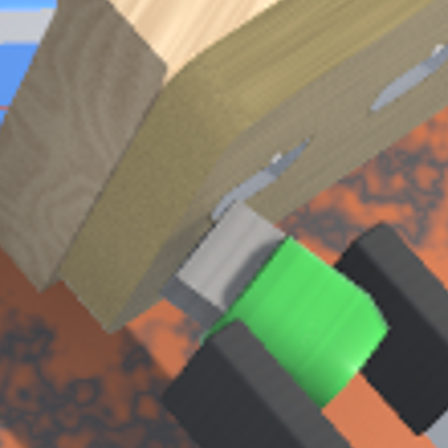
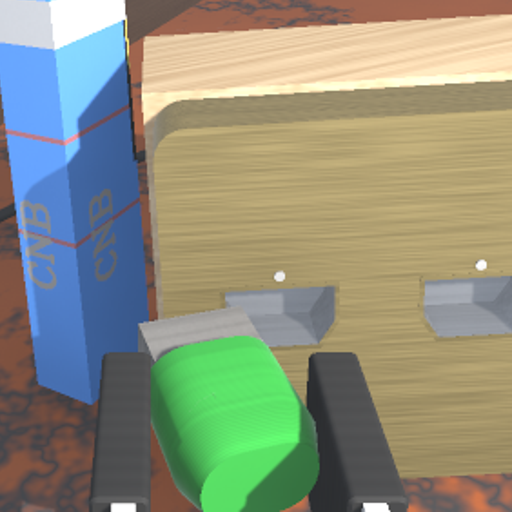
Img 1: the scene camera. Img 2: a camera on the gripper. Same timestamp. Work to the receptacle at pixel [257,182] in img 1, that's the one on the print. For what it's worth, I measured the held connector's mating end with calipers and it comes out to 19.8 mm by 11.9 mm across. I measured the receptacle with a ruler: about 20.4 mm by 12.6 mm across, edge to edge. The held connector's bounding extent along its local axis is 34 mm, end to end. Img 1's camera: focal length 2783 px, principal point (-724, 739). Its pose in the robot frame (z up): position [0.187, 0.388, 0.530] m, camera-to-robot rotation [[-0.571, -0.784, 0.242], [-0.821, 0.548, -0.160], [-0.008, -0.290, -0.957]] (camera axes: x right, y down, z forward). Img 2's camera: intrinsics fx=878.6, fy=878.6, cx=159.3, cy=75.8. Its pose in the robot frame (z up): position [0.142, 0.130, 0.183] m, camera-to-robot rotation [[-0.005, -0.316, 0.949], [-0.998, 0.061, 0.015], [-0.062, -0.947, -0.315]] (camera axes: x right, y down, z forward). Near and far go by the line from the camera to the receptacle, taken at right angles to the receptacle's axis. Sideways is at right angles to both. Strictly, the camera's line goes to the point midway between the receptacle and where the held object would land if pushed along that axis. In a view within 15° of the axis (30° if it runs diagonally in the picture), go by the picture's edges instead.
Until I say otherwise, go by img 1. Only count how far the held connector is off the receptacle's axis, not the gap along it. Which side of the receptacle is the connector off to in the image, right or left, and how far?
Left, 15.7 mm
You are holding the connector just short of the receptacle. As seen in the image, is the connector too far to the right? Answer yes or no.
No
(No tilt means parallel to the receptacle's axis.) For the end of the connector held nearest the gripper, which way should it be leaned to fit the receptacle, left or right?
left
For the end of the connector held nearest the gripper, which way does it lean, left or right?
right
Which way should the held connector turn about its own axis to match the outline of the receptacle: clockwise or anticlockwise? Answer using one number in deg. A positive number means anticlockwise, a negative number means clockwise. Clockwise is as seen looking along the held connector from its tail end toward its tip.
3.7
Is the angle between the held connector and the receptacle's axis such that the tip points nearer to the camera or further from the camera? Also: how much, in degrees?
12.3° nearer
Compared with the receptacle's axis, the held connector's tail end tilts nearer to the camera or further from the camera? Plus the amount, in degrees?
12.3° further
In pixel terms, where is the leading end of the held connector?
(191, 251)
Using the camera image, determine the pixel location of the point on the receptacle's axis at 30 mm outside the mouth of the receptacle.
(370, 309)
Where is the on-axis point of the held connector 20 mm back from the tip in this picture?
(284, 320)
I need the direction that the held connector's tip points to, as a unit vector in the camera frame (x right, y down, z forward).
[-0.77, -0.62, 0.11]
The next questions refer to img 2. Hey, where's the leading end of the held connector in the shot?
(189, 340)
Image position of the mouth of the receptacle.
(280, 317)
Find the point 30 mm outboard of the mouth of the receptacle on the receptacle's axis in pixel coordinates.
(306, 428)
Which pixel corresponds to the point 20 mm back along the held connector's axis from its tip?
(227, 415)
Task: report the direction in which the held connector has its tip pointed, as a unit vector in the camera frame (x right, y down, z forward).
[-0.29, -0.36, 0.89]
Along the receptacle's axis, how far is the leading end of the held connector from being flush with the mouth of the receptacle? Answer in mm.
3.5 mm
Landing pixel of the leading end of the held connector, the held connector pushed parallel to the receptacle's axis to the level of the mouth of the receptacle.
(188, 329)
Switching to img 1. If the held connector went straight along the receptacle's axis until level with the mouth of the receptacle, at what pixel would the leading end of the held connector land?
(179, 237)
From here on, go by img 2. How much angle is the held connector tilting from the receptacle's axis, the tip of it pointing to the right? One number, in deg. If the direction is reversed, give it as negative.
-15.6
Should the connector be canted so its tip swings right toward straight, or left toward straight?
Right
